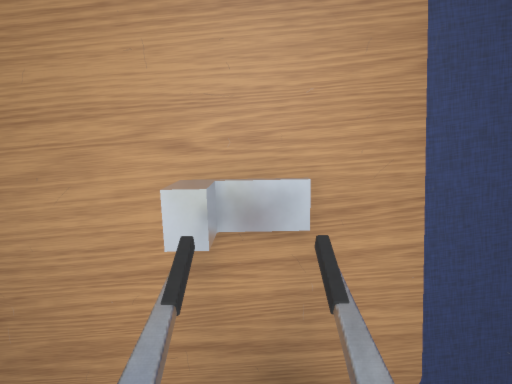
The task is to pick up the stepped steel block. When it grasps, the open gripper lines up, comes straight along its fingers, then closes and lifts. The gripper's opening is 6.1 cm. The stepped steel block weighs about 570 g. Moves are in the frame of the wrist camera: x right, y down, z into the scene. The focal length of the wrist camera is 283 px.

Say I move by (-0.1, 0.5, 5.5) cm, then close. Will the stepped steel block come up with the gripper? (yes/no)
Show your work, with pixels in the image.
Open fingertips: (209, 235) and (296, 234)
Their height above the table: 2.1 cm
Way in: a finger hits the stepped steel block at (198, 243).
Answer: no
